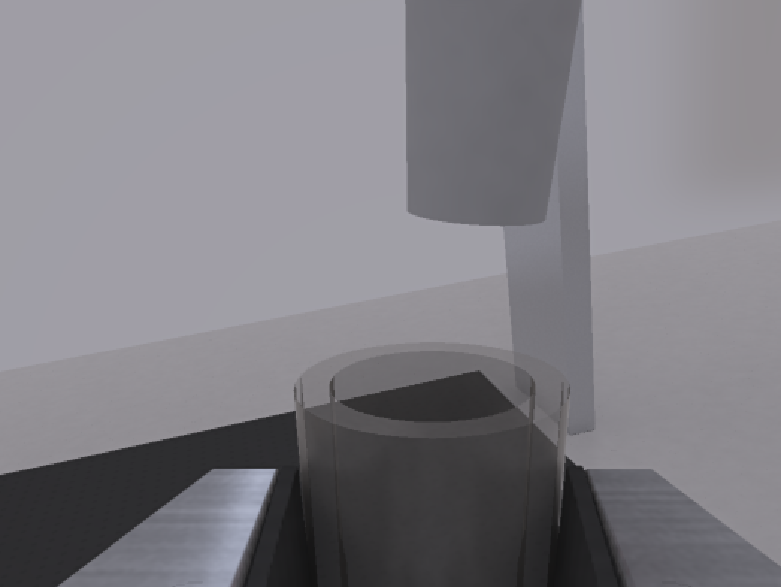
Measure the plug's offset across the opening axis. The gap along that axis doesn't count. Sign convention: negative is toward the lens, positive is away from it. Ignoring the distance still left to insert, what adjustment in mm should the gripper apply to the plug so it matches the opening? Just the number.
-25
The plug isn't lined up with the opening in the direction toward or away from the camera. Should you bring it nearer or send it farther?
Nearer
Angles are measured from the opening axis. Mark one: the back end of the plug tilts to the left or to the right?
right
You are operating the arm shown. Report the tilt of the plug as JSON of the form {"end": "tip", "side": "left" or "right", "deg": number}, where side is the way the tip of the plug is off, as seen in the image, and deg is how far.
{"end": "tip", "side": "left", "deg": 3}
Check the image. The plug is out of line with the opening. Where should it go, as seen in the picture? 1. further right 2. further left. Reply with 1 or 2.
2
